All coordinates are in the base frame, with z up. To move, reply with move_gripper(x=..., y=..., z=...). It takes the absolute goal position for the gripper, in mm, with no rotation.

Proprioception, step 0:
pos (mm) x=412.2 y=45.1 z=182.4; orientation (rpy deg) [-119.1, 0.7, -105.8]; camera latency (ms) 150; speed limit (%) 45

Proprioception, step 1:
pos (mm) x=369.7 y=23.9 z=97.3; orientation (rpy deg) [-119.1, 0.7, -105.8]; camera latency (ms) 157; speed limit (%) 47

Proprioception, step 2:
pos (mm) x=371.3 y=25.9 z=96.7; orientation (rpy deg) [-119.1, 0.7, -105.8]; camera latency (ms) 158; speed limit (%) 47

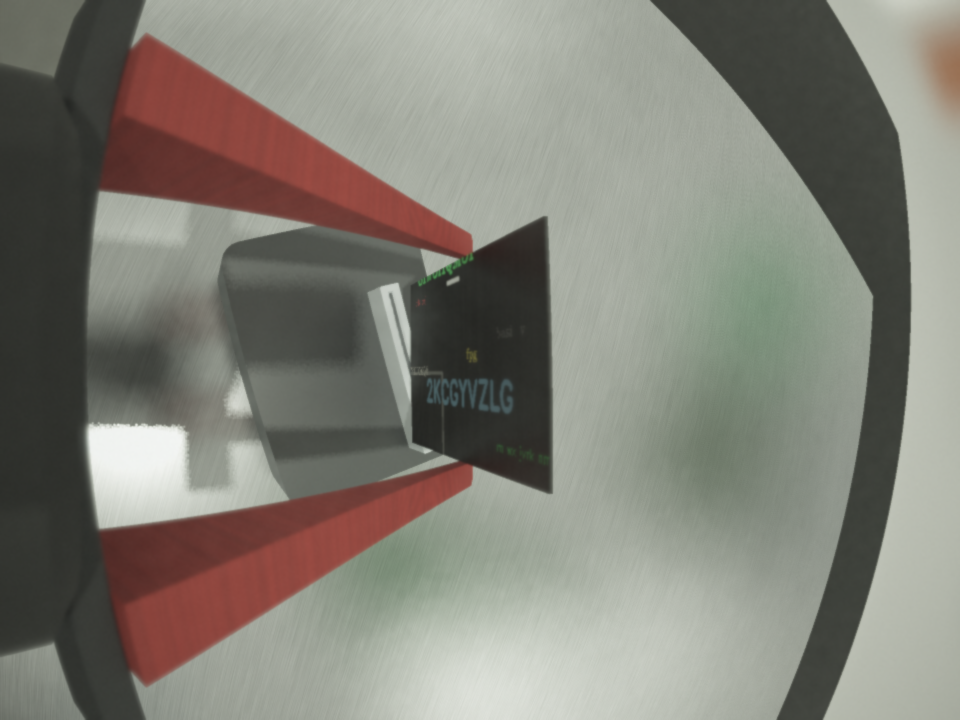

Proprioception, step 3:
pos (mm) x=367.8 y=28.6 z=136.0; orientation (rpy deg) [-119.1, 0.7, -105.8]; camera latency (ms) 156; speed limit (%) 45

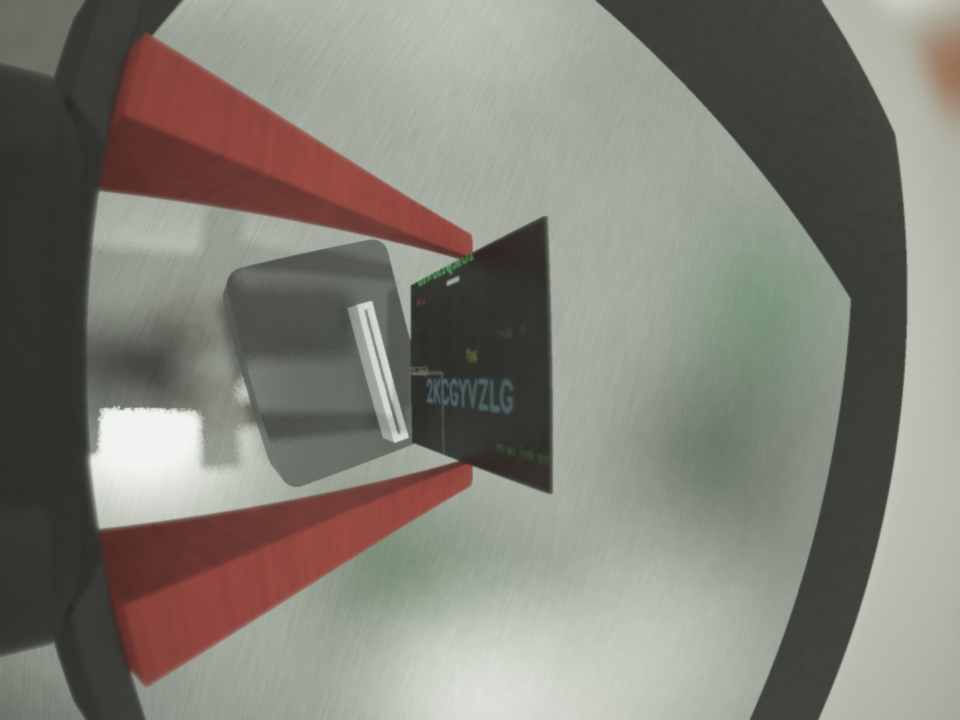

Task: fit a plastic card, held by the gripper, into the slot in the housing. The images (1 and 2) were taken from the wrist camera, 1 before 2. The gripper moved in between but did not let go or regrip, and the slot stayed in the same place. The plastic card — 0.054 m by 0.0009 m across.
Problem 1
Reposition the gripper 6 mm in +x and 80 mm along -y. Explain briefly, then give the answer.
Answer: Now at x=367.8 y=28.6 z=136.0
Move by x=6.0 y=-80.0 z=0.0
x: 367.8 + 6.0 = 373.8
y: 28.6 - 80.0 = -51.4
z: 136.0 + 0.0 = 136.0
So: move_gripper(x=373.8, y=-51.4, z=136.0)

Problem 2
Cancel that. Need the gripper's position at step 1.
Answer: x=369.7 y=23.9 z=97.3
